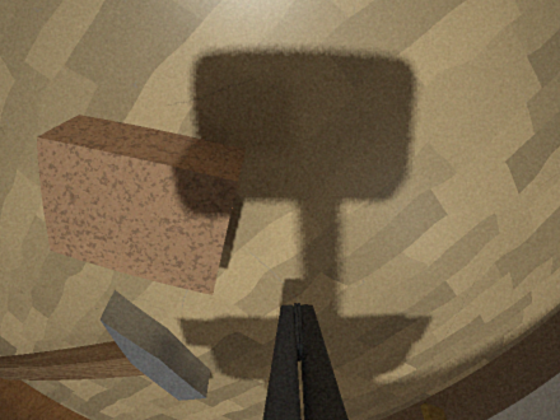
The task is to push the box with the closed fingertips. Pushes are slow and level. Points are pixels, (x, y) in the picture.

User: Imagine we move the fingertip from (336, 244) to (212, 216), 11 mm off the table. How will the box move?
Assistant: It slides along with almost no turn.

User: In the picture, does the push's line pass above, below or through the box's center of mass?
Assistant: Through it

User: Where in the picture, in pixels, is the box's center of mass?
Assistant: (138, 201)

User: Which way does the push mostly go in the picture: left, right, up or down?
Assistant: left
